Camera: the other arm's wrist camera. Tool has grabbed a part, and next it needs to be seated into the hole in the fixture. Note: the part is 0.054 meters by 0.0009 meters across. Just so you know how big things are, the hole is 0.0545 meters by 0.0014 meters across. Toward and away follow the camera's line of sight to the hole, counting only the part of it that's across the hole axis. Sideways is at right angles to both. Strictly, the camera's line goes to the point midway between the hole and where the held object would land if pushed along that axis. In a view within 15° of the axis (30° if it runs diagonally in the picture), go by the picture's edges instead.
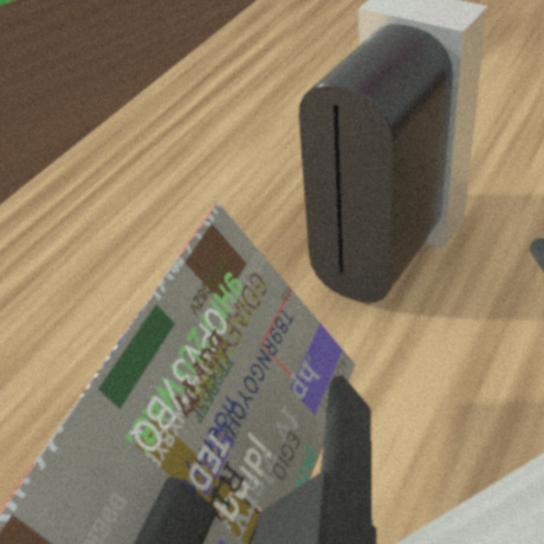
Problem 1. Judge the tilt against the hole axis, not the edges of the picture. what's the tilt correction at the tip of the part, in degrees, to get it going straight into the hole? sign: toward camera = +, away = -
+7°
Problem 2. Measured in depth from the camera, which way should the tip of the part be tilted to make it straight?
Toward the camera
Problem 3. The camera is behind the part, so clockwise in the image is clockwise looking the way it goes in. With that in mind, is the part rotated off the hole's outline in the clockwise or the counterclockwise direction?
It's rotated off in the counterclockwise direction.
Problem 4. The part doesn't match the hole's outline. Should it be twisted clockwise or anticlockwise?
clockwise
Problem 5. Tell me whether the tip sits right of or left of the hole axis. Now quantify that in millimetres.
right, 6.0 mm
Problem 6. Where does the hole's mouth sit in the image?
[338, 197]
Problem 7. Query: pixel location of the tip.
[290, 288]
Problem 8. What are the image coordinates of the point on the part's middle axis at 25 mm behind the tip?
[251, 363]
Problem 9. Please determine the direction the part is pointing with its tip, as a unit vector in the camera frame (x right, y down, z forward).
[0.27, -0.69, 0.67]
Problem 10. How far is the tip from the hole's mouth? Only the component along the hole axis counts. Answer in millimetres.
35.1 mm
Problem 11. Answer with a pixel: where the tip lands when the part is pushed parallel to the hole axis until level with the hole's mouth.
[359, 208]
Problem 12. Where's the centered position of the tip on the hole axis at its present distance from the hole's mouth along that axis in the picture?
[268, 275]
